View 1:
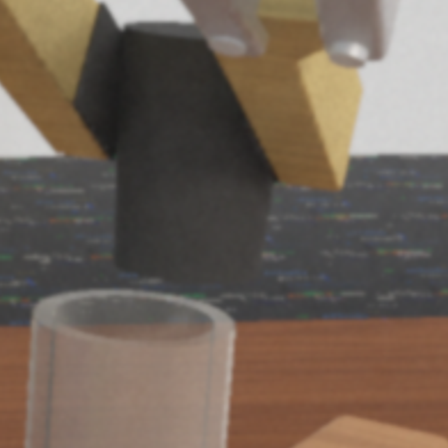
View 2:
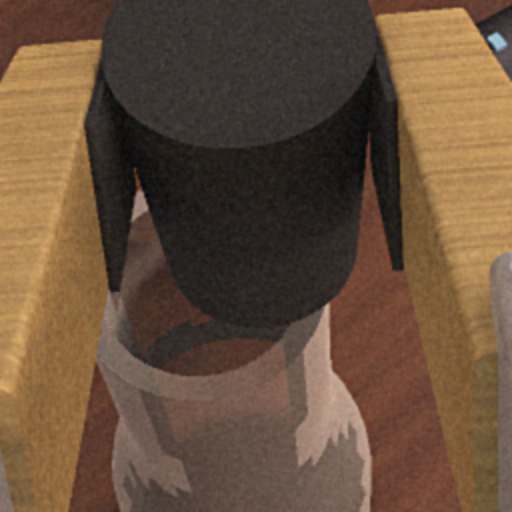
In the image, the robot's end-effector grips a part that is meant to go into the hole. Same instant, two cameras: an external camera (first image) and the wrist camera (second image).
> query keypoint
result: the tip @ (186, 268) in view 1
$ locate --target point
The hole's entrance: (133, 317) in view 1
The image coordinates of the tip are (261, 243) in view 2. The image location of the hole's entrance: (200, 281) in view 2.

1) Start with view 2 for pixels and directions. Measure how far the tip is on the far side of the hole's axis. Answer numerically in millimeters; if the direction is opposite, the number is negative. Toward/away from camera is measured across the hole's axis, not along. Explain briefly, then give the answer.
View 2: tip at (261, 243), hole at (200, 281)
View 1: tip at (186, 268), hole at (133, 317)
Let g be the gap along the axis, d the offset away from view 2's camera, and s the offset to the right in view 2
s ≈ 7.8 mm
In view 2 it looks 2.7 mm out along the axis: 0.46 g + 0.89 d - 0.05 s = 2.7
In view 1 it looks 8.0 mm out along the axis: 0.96 g + 0.27 d - 0.06 s = 8.0
Solving: g = 9.2 mm, d = -1.3 mm
So: -1.3

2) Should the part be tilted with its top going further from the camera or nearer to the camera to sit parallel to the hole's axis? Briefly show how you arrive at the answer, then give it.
If it were straight, the part would be seen about 28° from end-on
It's seen about 32° from end-on
Its top leans 32 - 28 = 4° further from the camera, so its tip points nearer to the camera
So: nearer

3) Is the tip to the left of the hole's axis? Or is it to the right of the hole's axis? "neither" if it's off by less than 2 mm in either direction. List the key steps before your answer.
Tip at (261, 243), hole at (200, 281)
Gap along the axis ≈ 9.1 mm
Pushed straight in, it lands at (265, 278)
Its miss has a component of 64.5 px to the right
Scale that way ≈ 8.25 px/mm
Offset = 64.5 / 8.25 = 7.8 mm
So: right
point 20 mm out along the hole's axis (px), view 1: (142, 190)
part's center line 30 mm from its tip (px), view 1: (204, 71)
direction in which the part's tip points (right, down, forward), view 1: [-0.06, 0.98, 0.18]
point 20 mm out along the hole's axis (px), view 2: (182, 198)
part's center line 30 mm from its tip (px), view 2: (241, 78)
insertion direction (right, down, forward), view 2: [0.10, 0.52, 0.85]
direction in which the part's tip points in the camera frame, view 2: [0.10, 0.57, 0.82]
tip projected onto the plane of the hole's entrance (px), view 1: (182, 326)

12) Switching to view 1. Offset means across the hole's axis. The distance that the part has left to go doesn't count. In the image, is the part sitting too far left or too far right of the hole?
Right

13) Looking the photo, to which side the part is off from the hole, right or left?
Right
